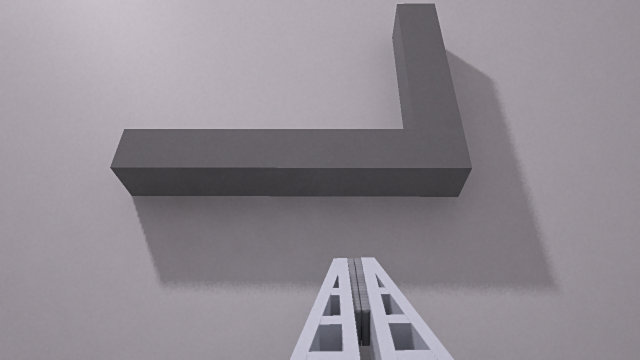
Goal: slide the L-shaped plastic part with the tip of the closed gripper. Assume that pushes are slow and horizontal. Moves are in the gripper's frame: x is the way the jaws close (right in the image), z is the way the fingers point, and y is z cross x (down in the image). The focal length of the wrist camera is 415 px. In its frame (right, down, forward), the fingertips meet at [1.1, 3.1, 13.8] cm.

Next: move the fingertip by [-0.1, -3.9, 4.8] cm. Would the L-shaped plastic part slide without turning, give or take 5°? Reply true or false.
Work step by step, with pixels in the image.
The push goes from [354, 273] to [342, 131].
In the image, it goes mostly up.
The center of mass is at [346, 126].
The push's line passes through the center of mass.
Pushing up, through the center of mass, slides it with almost no turn.
Answer: true
